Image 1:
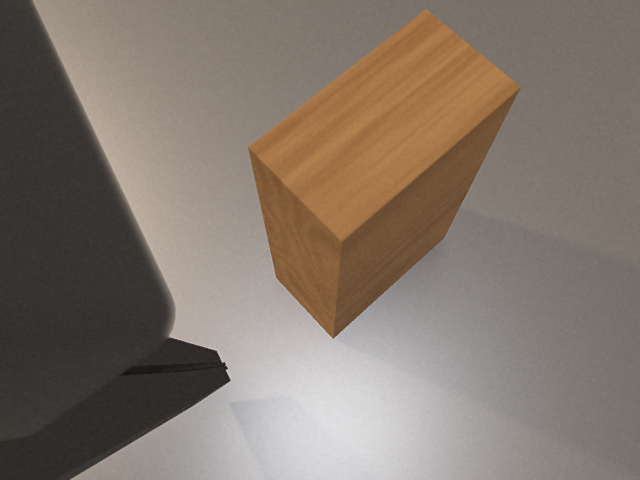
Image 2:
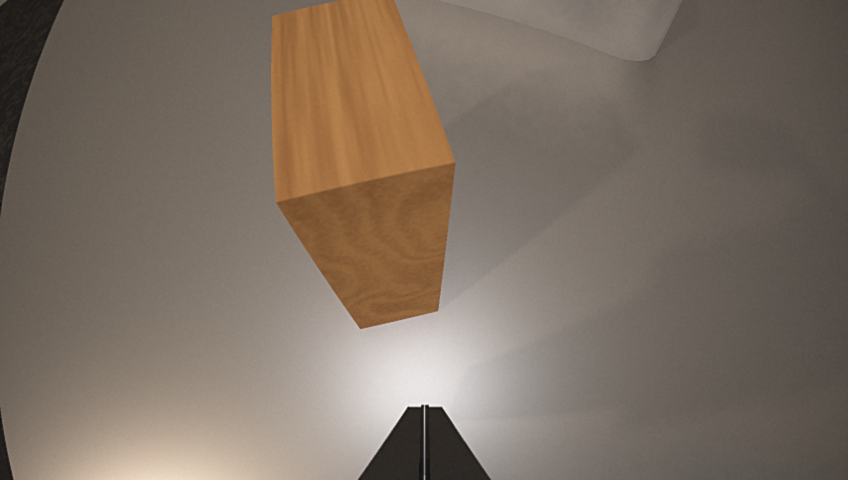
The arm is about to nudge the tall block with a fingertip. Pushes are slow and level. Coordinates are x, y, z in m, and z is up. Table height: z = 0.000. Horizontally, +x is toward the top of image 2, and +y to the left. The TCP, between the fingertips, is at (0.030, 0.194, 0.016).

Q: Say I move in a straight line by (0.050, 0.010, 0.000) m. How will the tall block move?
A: It slides along with almost no turn.
